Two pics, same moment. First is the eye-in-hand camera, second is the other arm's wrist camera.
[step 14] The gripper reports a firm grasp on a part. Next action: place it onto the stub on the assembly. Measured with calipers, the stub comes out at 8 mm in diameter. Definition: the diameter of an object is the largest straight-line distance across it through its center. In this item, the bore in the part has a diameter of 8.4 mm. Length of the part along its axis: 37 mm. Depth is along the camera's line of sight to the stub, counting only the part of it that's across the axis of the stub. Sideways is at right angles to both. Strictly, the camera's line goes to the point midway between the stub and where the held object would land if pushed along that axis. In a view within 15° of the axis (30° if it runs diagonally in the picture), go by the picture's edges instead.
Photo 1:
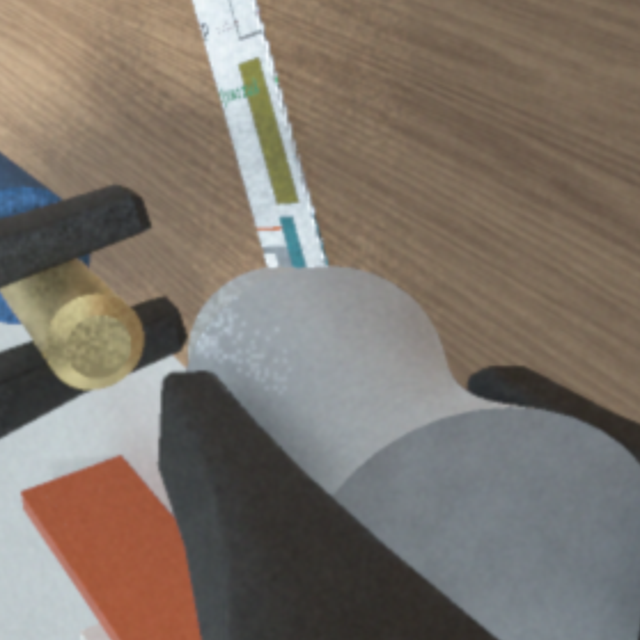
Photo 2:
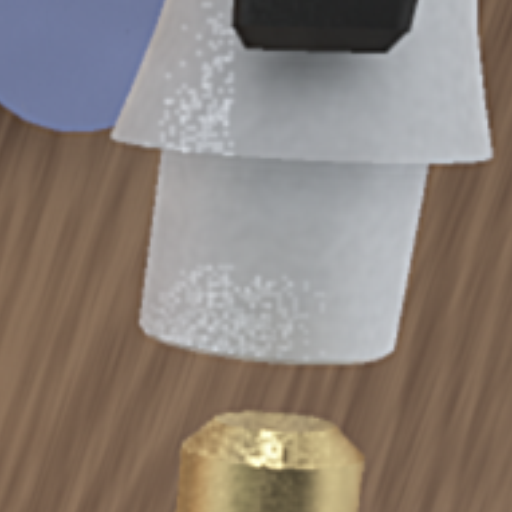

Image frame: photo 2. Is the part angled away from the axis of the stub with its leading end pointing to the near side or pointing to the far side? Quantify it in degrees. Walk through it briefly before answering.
If it were straight, the part would be seen about 83° from end-on
It's seen about 79° from end-on
Its tail end leans 83 - 79 = 4° to the near side, so its leading end points to the far side
=> far side, 4°
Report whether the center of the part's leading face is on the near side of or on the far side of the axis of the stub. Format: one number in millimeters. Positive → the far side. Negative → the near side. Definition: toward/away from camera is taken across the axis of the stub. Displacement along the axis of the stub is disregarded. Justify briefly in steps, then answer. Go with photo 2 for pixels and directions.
Photo 2: leading end at (262,338), stub at (274,421)
Photo 1: leading end at (270,346), stub at (98,347)
Let g be the gap along the axis, d the offset away from photo 2's camera, and s the offset to the right in photo 2
s ≈ -0.9 mm
In photo 2 it looks 4.5 mm out along the axis: 0.99 g + 0.17 d = 4.5
In photo 1 it looks 10.2 mm across the axis (right is positive): 0.73 d - 0.68 s = 10.2
Solving: g = 2.3 mm, d = 13.1 mm
=> +13.1
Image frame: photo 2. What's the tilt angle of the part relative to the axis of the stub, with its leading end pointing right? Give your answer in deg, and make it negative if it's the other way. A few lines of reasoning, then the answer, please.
Leading end at (262,338)
10 mm back along its center line: (291,153)
If it were straight, that would be at (280,152)
The difference has a component of 11.3 px right
At about 20.37 px/mm, that's 11.3 / 20.37 = 0.6 mm
Its tail end leans asin(0.6 / 10) = 3° that way, so its leading end points left
=> -3
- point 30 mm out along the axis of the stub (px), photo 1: (223,492)
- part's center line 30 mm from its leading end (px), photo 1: (429,521)
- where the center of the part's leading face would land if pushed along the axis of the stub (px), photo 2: (258,380)
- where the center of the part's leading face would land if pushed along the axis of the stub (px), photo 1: (260,338)
